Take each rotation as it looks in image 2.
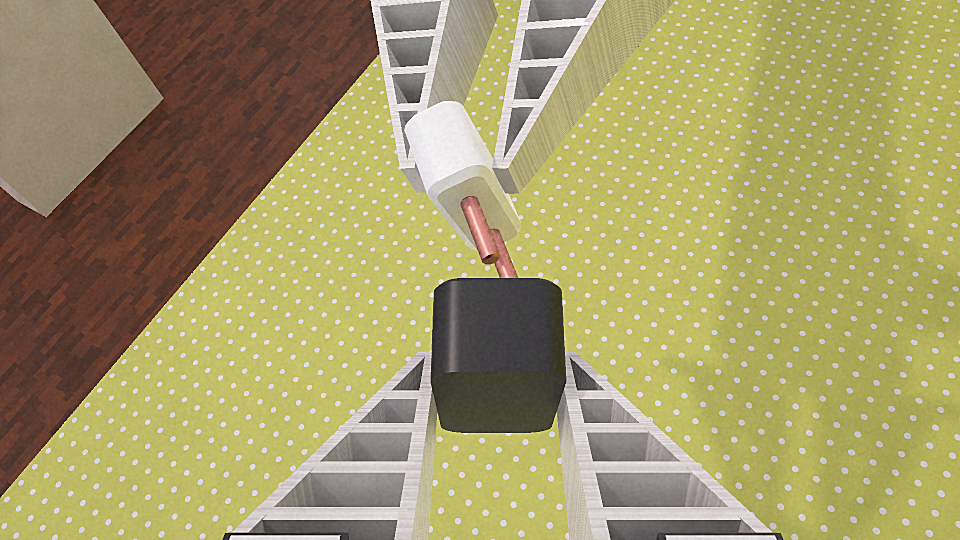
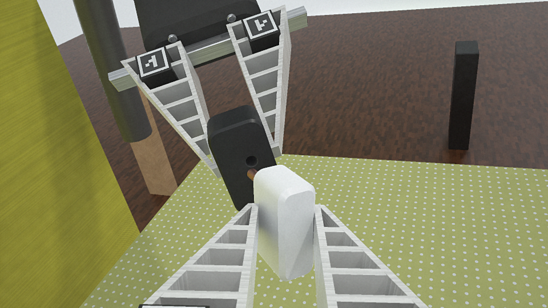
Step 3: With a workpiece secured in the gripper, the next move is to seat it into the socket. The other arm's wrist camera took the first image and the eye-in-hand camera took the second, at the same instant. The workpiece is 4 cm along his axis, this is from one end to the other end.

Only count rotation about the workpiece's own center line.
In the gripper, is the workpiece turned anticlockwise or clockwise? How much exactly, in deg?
Anticlockwise, 2°
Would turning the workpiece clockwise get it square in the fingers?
Yes
